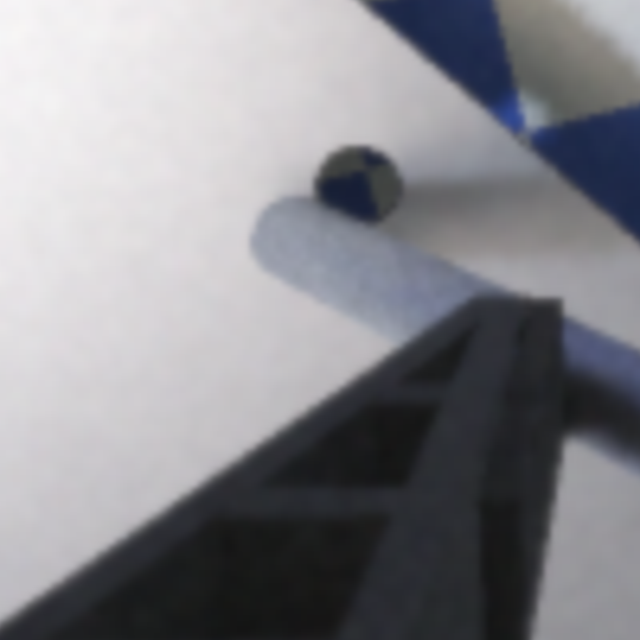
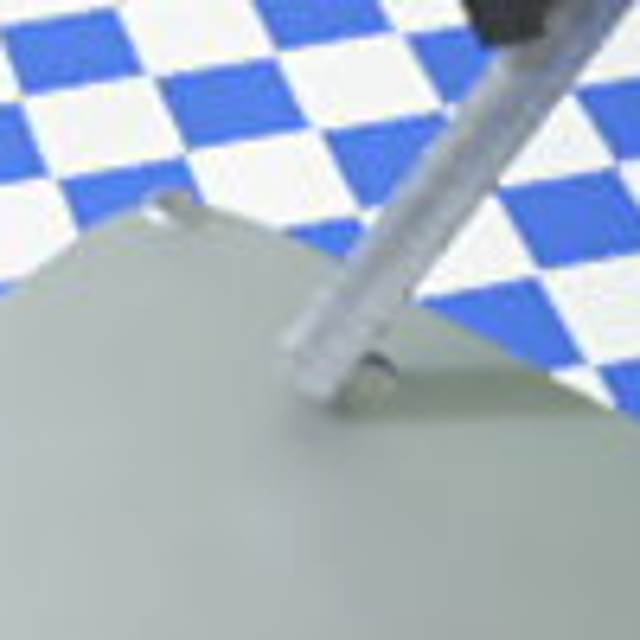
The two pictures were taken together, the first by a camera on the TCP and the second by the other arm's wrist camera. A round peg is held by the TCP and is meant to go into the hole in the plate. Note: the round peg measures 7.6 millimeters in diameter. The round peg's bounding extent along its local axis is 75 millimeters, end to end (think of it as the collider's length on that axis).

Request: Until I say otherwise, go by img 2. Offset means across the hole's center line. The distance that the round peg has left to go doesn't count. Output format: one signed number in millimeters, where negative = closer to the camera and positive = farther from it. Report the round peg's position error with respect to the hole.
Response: -4.0

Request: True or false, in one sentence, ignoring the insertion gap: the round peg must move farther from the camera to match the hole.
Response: True, it must move farther from the camera.

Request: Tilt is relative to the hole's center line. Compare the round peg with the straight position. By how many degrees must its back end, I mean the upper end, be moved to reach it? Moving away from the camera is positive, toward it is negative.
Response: -6°

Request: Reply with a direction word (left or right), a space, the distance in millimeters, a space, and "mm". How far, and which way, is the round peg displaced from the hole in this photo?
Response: left 5.4 mm
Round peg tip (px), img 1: (291, 236)
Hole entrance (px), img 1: (358, 186)
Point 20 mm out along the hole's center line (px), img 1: (350, 257)
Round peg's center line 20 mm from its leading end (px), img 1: (403, 293)
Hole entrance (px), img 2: (360, 374)
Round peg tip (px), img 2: (308, 371)
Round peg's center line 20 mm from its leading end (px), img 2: (411, 232)
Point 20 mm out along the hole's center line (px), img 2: (367, 225)
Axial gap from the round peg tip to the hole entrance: 0.0039 m
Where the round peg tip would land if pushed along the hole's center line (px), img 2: (307, 399)
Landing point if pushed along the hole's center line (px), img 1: (294, 223)
